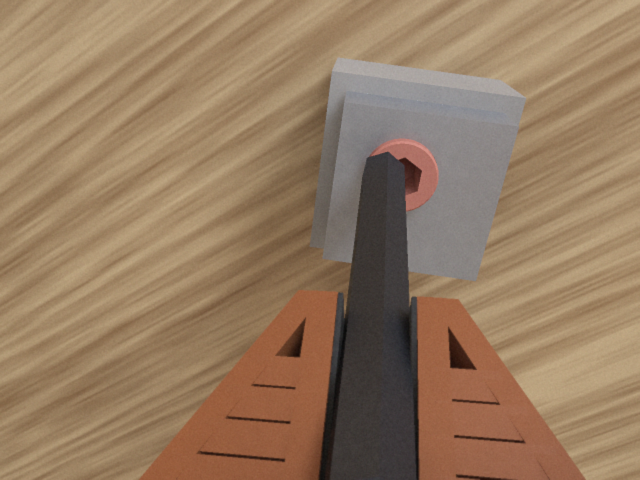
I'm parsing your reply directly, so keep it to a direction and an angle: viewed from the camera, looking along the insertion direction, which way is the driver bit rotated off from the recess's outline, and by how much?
clockwise 3°
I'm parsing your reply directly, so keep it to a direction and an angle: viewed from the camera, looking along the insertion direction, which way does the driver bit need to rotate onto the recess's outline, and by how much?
counterclockwise 3°
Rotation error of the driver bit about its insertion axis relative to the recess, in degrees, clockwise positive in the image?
+3
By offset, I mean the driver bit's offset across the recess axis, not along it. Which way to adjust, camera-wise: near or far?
Far.
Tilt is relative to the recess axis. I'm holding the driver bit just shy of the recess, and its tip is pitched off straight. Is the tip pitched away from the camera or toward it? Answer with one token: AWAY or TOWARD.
TOWARD
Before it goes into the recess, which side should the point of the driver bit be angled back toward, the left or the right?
It should be angled back toward the left.
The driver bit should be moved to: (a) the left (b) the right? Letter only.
b
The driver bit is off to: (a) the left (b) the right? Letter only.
a
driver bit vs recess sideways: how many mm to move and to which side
3 mm, right
